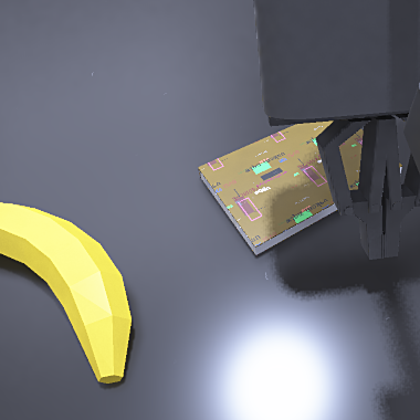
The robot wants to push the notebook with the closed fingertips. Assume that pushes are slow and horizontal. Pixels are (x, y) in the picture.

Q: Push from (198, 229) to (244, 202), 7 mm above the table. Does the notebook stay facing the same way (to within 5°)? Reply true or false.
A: true
